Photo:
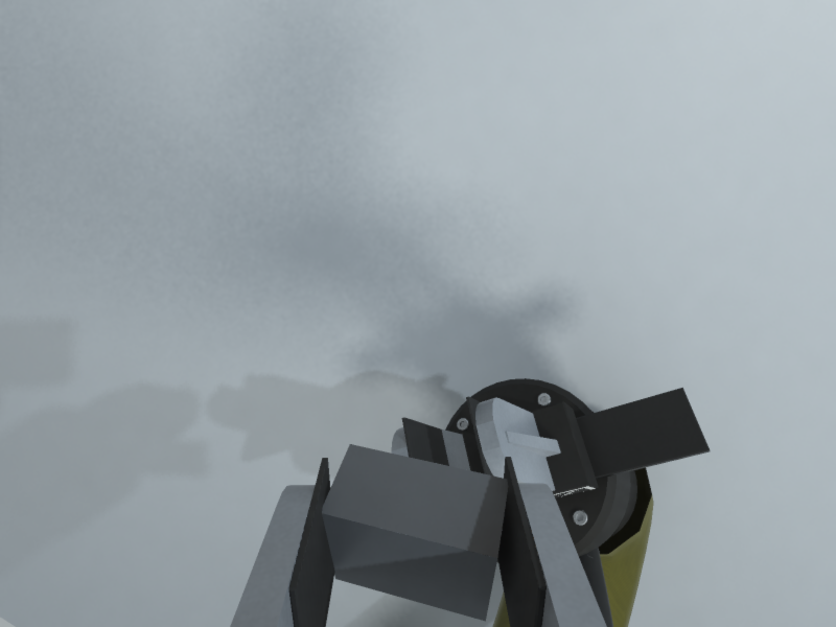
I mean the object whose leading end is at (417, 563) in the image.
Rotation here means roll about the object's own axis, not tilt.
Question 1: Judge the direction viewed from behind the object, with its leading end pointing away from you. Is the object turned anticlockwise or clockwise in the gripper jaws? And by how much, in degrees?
Clockwise, 15.3 degrees
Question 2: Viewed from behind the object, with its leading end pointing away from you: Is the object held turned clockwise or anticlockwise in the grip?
Clockwise
